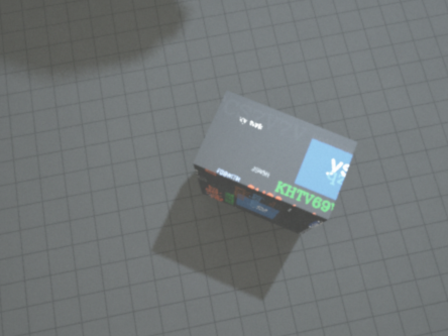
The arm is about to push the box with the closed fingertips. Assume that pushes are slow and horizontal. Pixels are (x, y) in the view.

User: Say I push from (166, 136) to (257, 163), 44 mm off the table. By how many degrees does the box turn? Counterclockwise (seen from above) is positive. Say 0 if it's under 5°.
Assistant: 0
